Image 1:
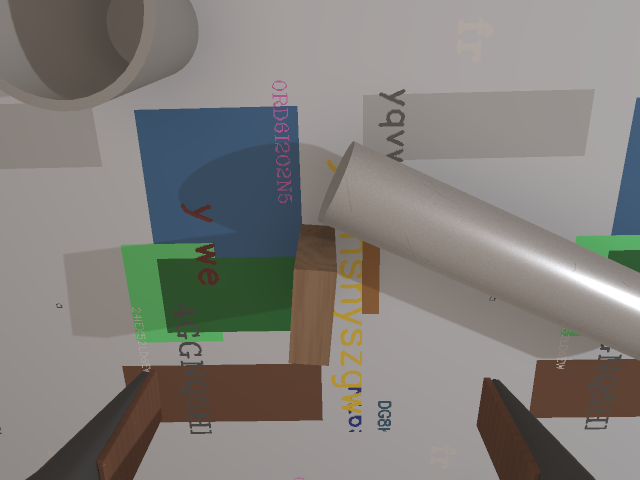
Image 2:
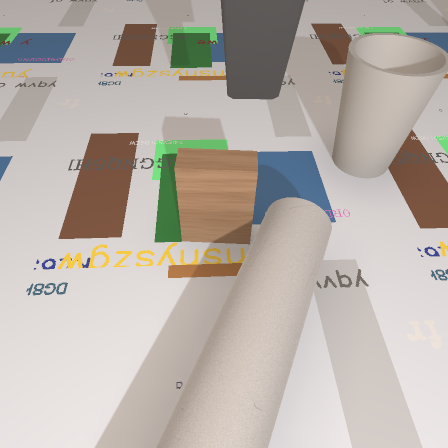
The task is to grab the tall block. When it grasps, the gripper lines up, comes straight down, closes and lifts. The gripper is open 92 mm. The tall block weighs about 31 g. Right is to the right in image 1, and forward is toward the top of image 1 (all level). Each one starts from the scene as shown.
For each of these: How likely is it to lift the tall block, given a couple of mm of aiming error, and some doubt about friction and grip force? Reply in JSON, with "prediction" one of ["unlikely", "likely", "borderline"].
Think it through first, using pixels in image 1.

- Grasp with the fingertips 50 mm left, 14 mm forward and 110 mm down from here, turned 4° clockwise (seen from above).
Open fingertips: [130, 223] and [314, 240]
Their height above the table: 21 mm
Way in: a finger hits the tall block at [311, 290].
Answer: {"prediction": "unlikely"}

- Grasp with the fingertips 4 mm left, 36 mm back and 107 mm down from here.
Open fingertips: [227, 322] and [402, 326]
Their height above the table: 24 mm
Way in: clear.
The fingers overlap it by 39 mm from their tips.
Width at the pads: 17 mm
Once gripped, the pads press on it head-on.
Weight: about 31 g
Center of mass: [313, 288], 21 mm horizontally from the middle of where it's gripped
The pads can hold that.
Answer: {"prediction": "likely"}

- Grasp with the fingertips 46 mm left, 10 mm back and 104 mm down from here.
Open fingertips: [139, 279] and [322, 283]
Their height above the table: 27 mm
Way in: a finger hits the tall block at [323, 301].
Answer: {"prediction": "unlikely"}
